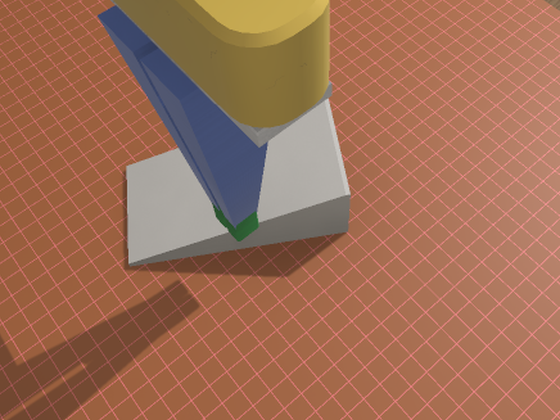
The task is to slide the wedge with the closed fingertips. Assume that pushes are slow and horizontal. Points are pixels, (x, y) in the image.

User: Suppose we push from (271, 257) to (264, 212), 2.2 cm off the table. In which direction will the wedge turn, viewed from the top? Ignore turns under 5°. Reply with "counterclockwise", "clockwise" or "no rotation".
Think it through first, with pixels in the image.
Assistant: In the image, it goes mostly up.
The center of mass is at (261, 182). Projected to the push's height, it's at (259, 171).
The push's line passes through the center of mass.
Pushing up, through the center of mass, slides it with almost no turn.
Answer: no rotation
